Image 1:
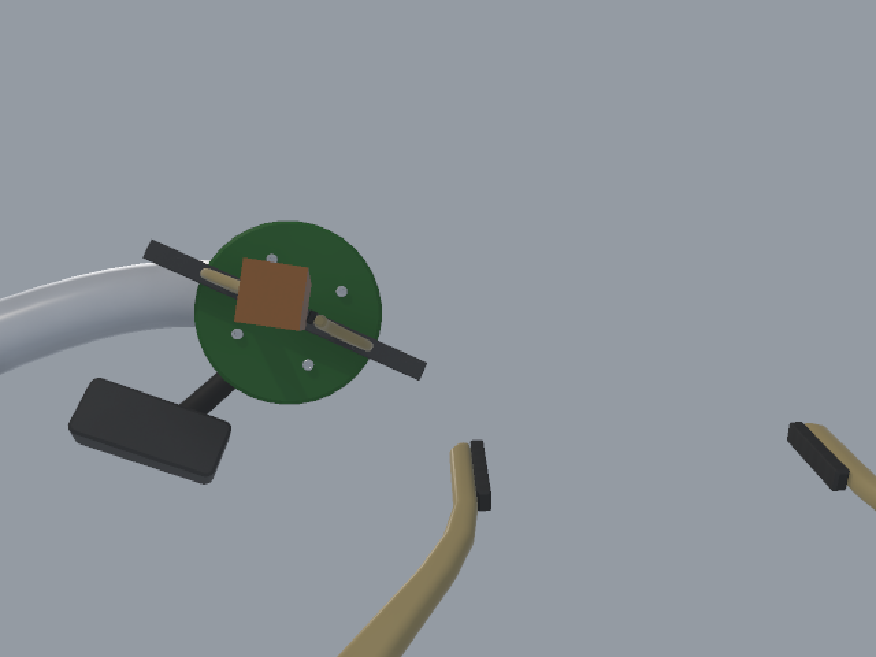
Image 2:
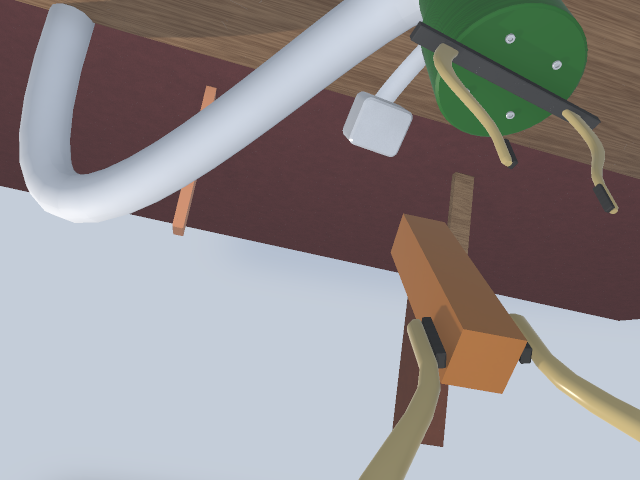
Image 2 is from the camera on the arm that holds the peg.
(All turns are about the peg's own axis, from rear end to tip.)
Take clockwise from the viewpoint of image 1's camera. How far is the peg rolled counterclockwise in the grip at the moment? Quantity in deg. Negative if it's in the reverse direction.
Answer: 16
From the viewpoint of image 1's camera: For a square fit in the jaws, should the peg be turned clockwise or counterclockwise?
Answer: clockwise
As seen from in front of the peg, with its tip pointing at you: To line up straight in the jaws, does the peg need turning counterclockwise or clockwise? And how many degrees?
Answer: clockwise, 16°
